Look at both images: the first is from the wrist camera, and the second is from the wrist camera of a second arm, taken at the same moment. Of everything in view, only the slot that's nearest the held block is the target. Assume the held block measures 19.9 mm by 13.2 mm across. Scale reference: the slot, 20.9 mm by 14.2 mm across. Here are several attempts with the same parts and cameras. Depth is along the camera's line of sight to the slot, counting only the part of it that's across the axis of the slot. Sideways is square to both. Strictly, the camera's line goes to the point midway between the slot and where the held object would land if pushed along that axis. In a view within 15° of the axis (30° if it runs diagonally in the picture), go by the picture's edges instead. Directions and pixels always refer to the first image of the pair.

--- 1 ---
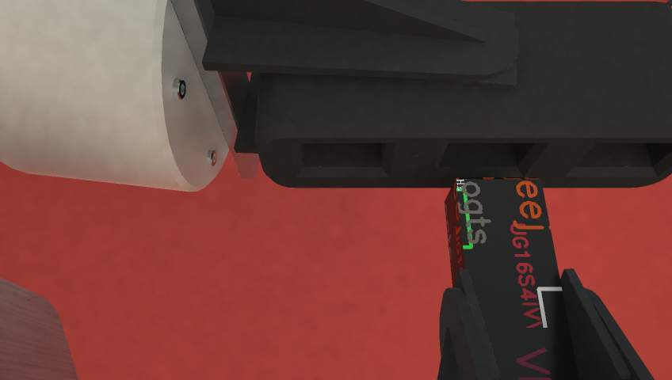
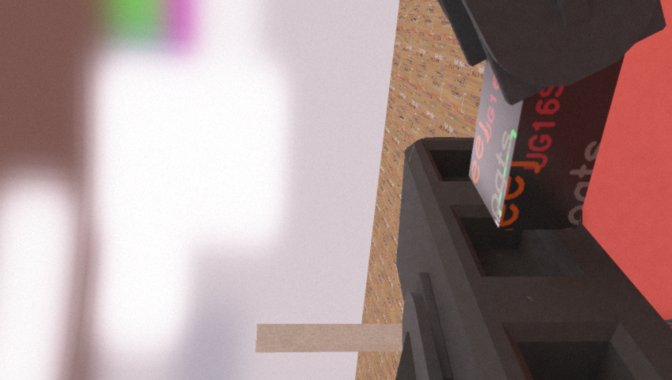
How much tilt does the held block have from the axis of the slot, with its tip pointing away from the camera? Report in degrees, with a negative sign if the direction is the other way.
0.0

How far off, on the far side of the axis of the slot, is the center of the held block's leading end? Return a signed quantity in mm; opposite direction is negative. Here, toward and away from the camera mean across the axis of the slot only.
0.0

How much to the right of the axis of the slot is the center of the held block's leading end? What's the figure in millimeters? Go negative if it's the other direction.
0.0

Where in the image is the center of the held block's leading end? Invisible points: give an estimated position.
(489, 187)

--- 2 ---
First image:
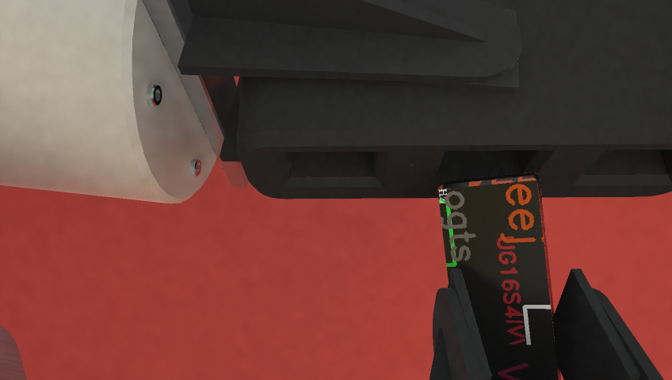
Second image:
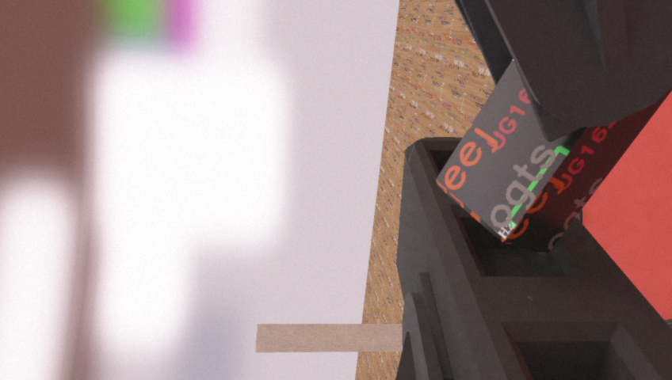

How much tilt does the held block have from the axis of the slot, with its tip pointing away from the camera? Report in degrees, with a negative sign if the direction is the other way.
-29.1

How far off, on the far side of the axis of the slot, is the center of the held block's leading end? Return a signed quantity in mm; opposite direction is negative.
-5.9

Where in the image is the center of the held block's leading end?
(488, 178)

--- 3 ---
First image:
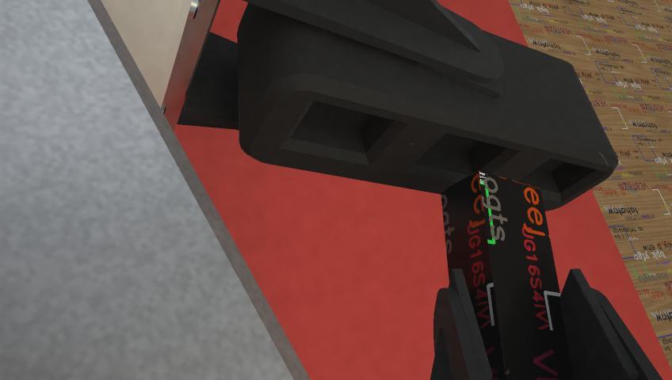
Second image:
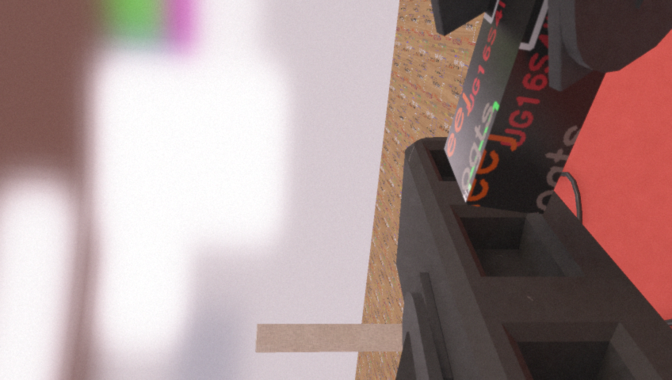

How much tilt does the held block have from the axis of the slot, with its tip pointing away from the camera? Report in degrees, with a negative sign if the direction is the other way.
-3.5

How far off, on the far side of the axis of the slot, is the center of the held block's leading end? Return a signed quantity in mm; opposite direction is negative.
-3.9

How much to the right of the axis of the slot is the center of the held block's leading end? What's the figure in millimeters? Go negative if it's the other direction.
4.6

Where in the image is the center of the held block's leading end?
(489, 187)

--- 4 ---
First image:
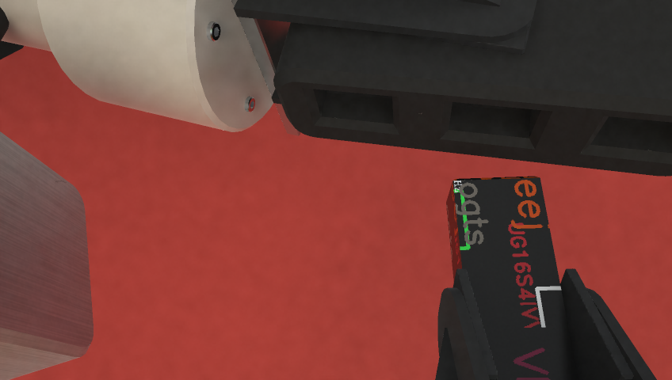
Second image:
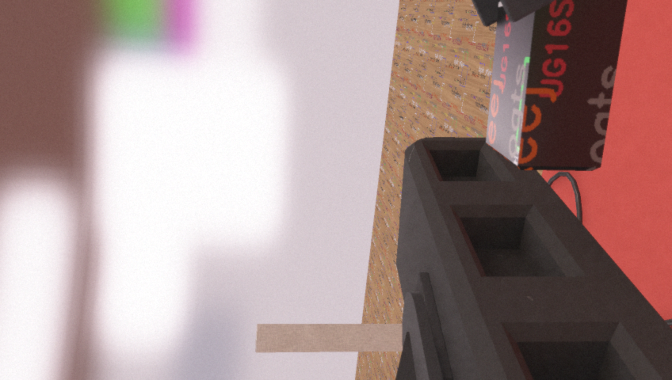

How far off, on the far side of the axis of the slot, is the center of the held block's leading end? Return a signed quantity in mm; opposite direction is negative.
2.5

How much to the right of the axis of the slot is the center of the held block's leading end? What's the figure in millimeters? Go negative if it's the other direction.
1.0

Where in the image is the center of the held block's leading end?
(490, 187)
